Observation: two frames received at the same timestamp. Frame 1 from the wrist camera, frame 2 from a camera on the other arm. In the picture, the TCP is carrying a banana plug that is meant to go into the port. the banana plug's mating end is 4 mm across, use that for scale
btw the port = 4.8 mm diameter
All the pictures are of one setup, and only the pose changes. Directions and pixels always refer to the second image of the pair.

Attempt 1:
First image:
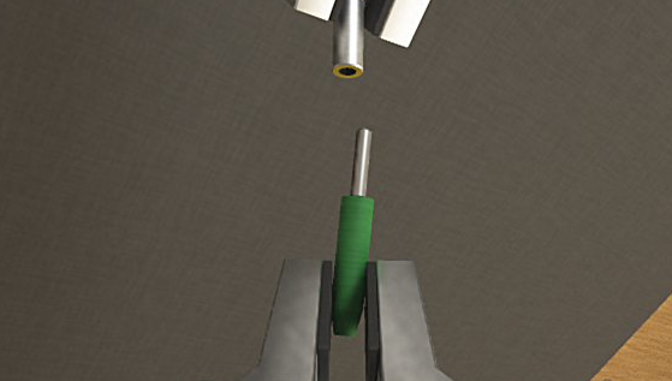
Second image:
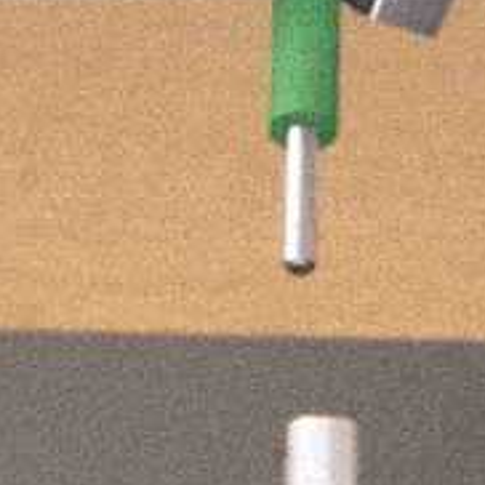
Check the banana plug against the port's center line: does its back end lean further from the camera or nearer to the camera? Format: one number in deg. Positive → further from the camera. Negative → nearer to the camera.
7
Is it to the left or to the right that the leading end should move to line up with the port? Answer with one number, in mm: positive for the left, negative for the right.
-2.6

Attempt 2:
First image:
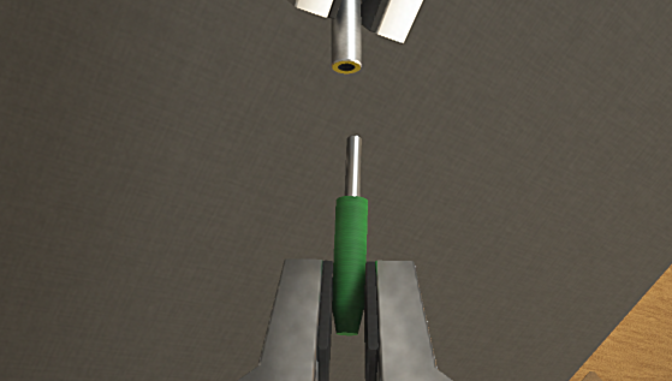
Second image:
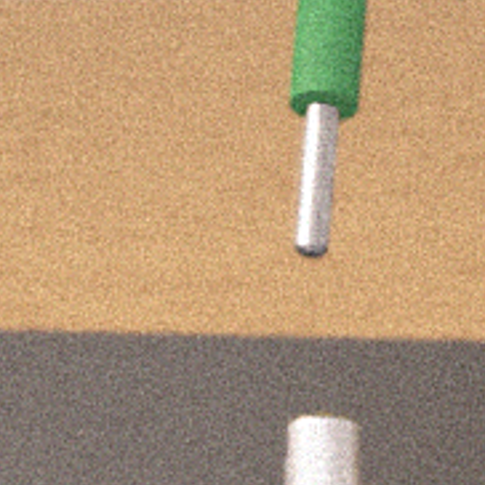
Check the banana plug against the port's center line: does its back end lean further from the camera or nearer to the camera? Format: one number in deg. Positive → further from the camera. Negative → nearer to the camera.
-3
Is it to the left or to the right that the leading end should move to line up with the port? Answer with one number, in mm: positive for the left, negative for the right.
-1.3

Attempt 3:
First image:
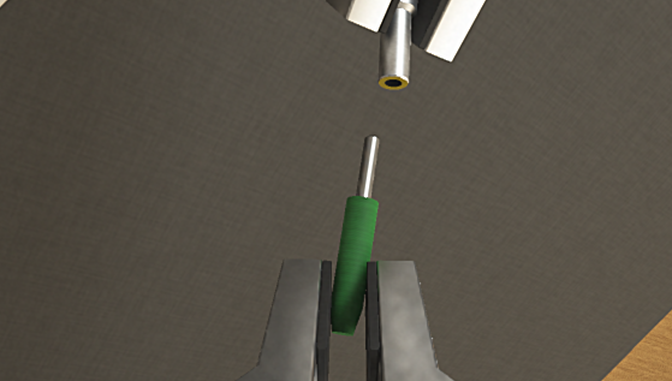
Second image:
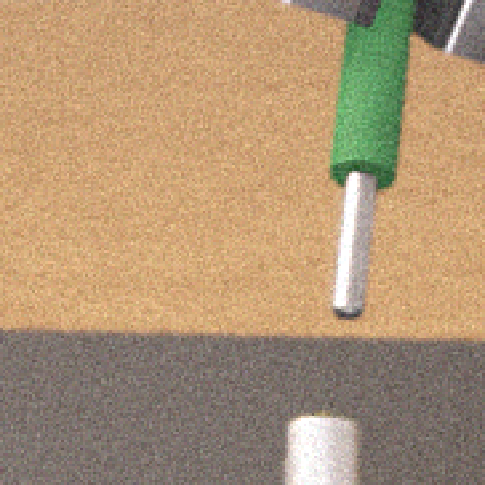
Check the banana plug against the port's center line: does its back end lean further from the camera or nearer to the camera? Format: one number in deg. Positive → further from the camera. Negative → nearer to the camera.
1
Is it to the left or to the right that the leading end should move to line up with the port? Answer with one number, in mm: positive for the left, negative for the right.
2.9

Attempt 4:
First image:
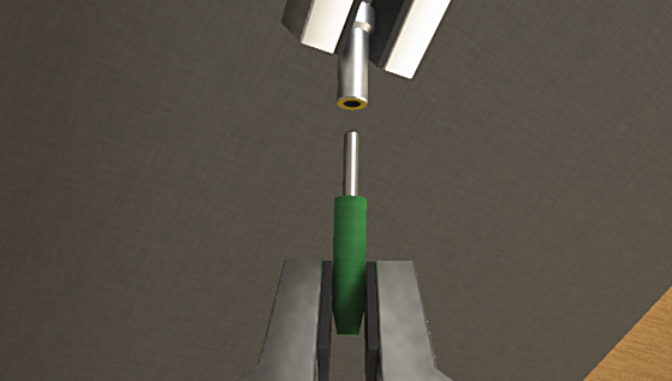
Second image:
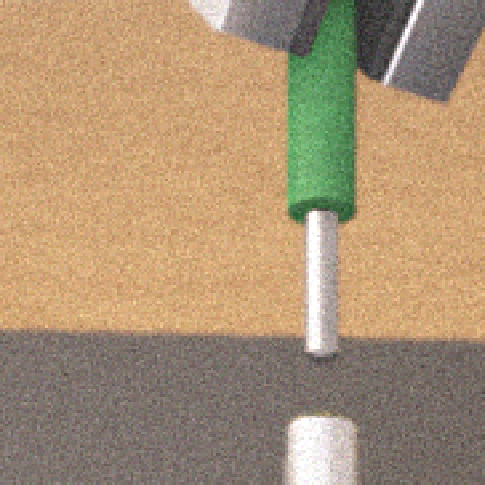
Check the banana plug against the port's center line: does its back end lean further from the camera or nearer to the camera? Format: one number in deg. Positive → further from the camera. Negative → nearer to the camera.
0
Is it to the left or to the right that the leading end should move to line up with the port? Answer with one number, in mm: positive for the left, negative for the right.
0.0
